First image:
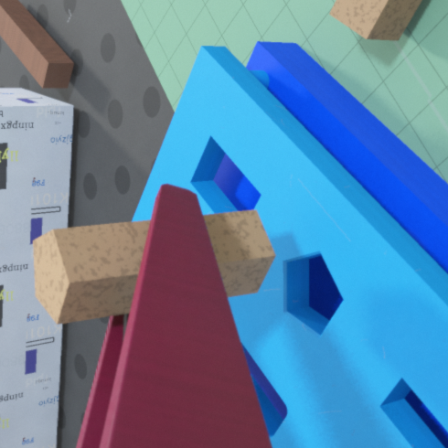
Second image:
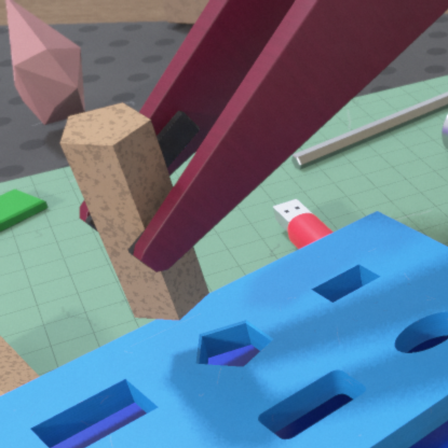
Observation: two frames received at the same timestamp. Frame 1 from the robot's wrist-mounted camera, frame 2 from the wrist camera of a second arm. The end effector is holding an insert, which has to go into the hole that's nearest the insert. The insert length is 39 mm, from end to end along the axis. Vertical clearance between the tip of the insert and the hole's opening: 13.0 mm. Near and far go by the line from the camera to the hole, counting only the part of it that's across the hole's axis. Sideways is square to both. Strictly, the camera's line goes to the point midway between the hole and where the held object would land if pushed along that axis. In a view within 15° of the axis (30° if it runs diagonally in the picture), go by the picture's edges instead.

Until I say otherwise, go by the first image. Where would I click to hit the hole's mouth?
x=309, y=292
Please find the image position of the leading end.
x=248, y=249
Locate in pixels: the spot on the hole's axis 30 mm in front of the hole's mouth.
x=182, y=317
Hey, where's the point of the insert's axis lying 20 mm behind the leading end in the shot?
x=153, y=261
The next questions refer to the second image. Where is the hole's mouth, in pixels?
x=231, y=344
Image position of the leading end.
x=169, y=298
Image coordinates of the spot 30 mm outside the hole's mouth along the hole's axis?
x=197, y=222
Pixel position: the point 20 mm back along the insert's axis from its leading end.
x=138, y=217
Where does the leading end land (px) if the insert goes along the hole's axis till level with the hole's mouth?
x=185, y=348
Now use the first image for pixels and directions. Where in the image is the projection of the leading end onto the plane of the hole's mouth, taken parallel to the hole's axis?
x=300, y=242
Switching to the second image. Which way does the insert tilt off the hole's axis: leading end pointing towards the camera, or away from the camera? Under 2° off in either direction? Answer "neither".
Away
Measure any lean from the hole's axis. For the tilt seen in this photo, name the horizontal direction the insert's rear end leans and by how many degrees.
Left, 2.3°
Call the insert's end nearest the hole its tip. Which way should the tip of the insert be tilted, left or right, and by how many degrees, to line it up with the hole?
Left, 2.3 degrees
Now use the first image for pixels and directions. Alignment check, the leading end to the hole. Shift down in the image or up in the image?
Down
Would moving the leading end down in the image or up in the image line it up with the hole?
Down
